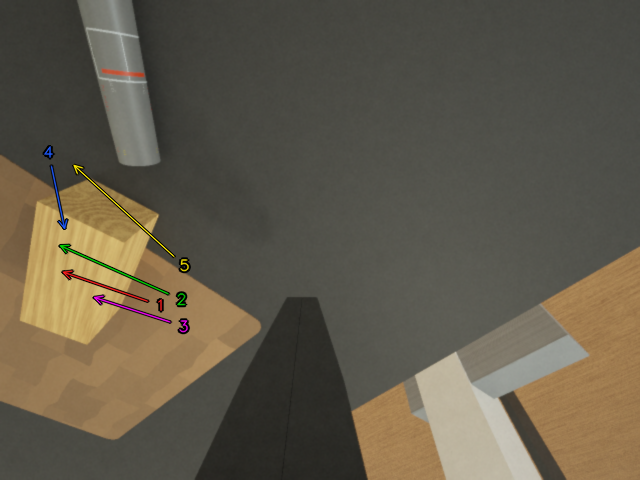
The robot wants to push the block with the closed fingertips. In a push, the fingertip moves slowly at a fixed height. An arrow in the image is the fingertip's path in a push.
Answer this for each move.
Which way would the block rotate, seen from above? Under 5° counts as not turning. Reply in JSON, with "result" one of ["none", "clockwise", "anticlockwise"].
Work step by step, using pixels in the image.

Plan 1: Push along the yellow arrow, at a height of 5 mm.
Center of mass: [88, 267]
Path: [174, 256] to [74, 165]
Looking along the push, its line passes 36 mm right of the center of mass.
Pushing on the right turns it counterclockwise.
Answer: {"result": "anticlockwise"}
